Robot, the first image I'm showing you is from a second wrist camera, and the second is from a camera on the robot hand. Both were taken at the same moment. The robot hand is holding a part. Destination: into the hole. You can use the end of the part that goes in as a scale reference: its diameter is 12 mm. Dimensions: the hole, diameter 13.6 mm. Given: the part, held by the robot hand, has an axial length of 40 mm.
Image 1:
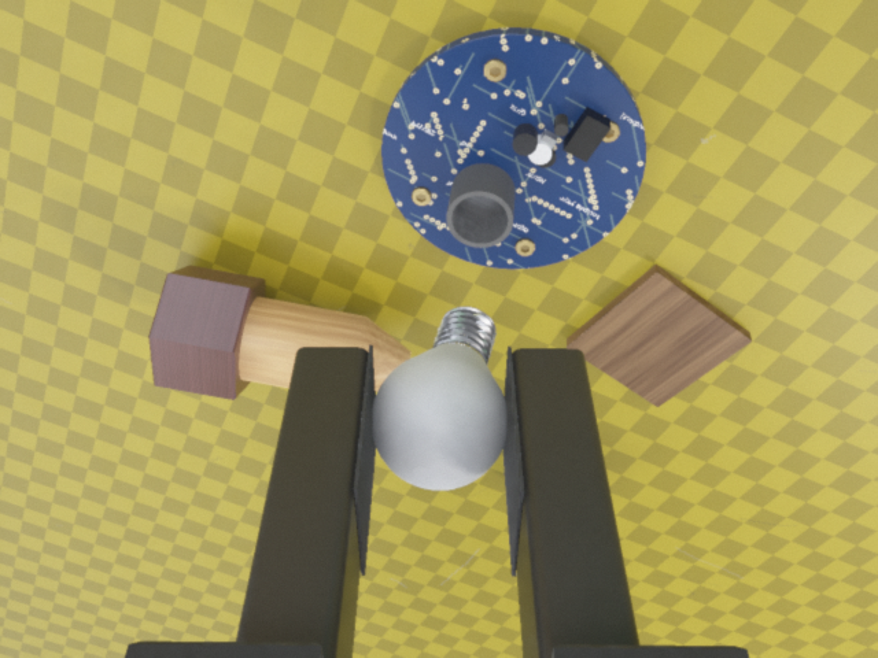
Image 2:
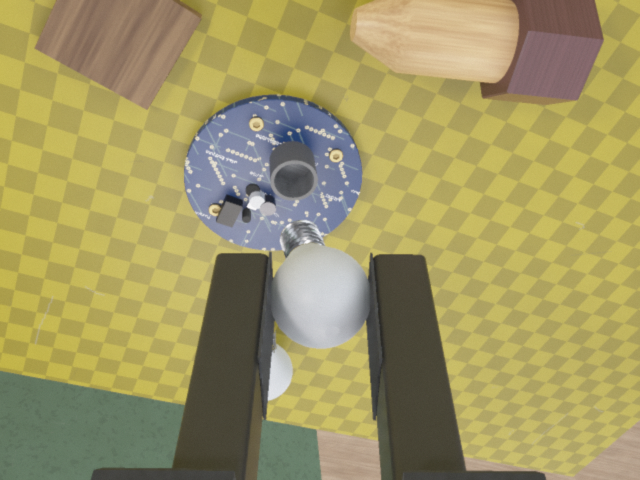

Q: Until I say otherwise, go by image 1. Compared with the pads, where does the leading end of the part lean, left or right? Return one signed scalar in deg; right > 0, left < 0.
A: 13.0
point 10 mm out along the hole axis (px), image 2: [296, 197]
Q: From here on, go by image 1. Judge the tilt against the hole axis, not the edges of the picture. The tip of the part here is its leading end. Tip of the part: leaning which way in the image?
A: Right
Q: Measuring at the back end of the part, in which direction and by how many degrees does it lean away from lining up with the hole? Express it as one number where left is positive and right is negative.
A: +7.2°
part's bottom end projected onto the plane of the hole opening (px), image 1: [480, 233]
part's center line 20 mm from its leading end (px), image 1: [448, 393]
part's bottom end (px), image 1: [469, 326]
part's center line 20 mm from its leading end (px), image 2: [314, 279]
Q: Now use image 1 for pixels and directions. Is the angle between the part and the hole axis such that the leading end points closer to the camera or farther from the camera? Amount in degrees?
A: 2.2 degrees closer
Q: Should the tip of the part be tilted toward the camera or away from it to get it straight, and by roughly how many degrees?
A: Away from the camera, 2.2°
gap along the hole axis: 35.0 mm
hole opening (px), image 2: [294, 181]
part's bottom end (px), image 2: [299, 235]
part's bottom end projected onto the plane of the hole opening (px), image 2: [292, 171]
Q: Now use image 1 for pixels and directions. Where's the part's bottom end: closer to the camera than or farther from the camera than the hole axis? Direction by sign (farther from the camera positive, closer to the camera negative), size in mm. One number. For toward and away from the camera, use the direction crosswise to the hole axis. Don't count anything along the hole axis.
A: 3.6
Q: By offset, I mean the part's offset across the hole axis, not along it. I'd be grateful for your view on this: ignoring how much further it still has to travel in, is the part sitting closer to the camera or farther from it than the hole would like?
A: farther
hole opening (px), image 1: [479, 220]
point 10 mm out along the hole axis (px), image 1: [476, 244]
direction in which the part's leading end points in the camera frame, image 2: [-0.22, -0.58, 0.78]
